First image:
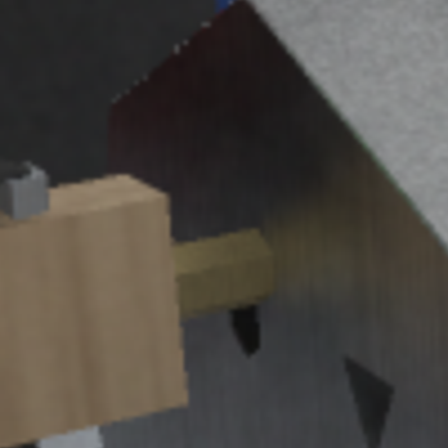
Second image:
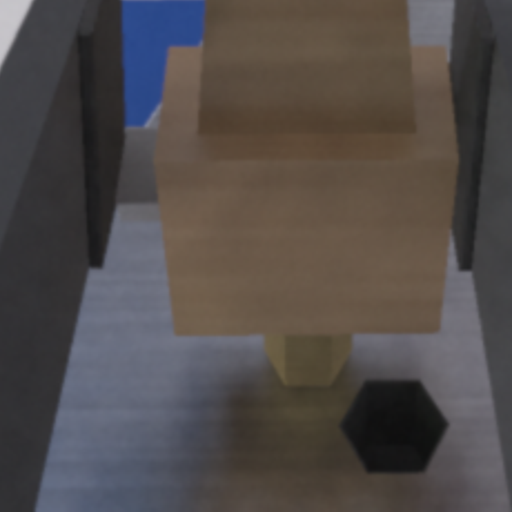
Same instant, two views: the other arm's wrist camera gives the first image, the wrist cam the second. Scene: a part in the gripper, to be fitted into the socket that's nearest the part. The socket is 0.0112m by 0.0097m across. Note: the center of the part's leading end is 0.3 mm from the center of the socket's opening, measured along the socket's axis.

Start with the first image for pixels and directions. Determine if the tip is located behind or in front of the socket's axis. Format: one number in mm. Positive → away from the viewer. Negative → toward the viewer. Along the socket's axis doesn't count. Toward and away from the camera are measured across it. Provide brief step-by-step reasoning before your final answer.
The first image: tip at (261, 265), socket at (243, 316)
The second image: tip at (308, 352), socket at (394, 425)
Let g be the gap along the axis, d the offset away from the first image's camera, and s the offset downward in the first image
s ≈ -6.1 mm
In the first image it looks -3.5 mm out along the axis: 0.94 g + 0.34 d = -3.5
In the second image it looks 6.7 mm out along the axis: 0.45 g - 0.81 d + 0.37 s = 6.7
Solving: g = 0.2 mm, d = -10.9 mm
Answer: -10.9

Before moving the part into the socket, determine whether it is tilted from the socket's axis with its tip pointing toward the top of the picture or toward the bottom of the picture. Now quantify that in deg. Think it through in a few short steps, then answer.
Tip at (261, 265)
30 mm back along its center line: (39, 313)
If it were straight, that would be at (36, 309)
The difference has a component of 4.5 px toward the bottom of the picture
At about 8.18 px/mm, that's 4.5 / 8.18 = 0.6 mm
Its tail end leans asin(0.6 / 30) = 1° that way, so its tip points toward the top of the picture
Answer: 1° up

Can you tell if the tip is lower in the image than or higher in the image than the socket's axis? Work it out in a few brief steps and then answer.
Tip at (261, 265), socket at (243, 316)
Gap along the axis ≈ 0.3 mm
Pushed straight in, it lands at (263, 264)
Its miss has a component of 46.9 px toward the top of the picture
Scale that way ≈ 7.68 px/mm
Offset = 46.9 / 7.68 = 6.1 mm
Answer: higher

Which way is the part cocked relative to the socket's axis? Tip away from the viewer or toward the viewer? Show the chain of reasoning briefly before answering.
If it were straight, the part would be seen about 69° from end-on
It's seen about 68° from end-on
Its tail end leans 69 - 68 = 1° toward the viewer, so its tip points away from the viewer
Answer: away
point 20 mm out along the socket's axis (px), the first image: (101, 345)
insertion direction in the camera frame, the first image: [0.92, -0.17, 0.34]
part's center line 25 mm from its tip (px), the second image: (308, 212)
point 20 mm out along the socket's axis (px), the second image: (400, 324)
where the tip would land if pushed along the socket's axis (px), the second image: (308, 353)
